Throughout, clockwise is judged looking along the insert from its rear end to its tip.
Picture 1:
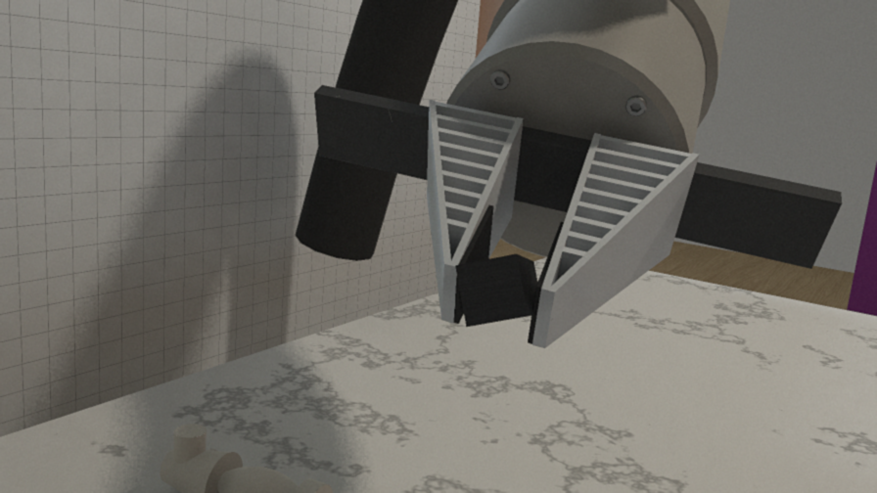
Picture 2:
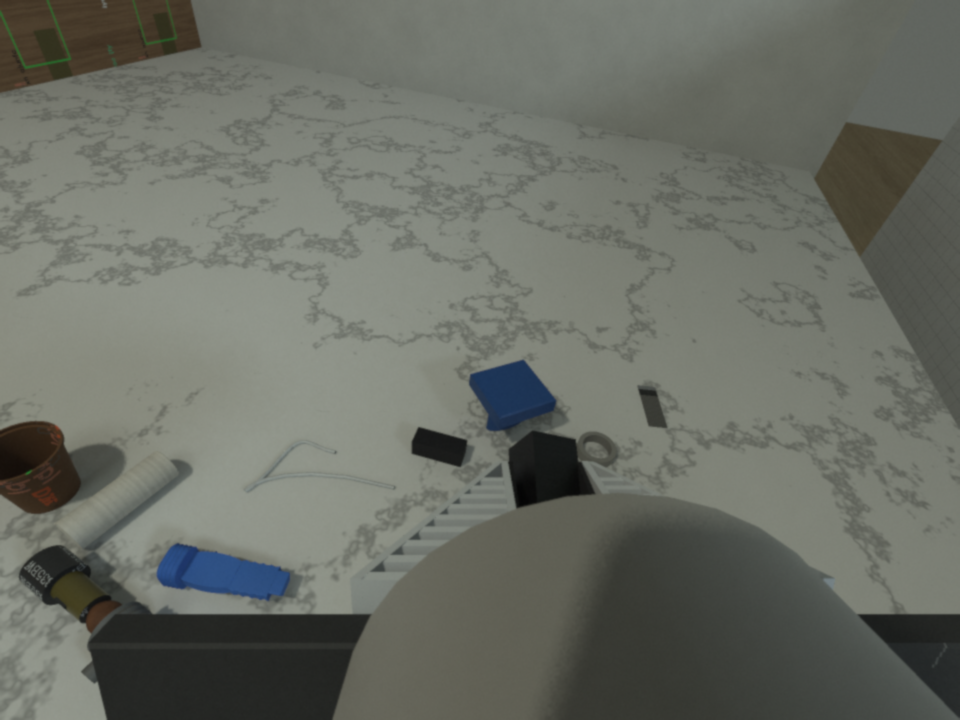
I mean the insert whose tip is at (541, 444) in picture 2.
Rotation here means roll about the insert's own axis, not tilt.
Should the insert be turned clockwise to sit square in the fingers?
no
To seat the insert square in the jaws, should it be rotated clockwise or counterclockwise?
counterclockwise
